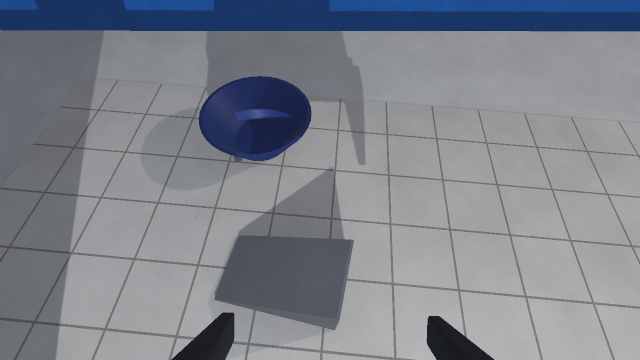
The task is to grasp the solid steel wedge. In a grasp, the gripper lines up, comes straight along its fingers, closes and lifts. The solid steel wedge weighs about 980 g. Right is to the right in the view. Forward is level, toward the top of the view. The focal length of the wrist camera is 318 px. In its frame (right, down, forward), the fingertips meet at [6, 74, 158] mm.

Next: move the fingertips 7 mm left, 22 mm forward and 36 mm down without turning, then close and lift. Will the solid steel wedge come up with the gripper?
No.

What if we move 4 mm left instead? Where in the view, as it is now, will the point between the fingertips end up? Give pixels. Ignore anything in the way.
[322, 328]

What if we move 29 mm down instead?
[328, 336]

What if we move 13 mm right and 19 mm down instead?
[353, 333]

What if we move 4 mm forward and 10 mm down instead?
[330, 323]

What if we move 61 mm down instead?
[325, 342]
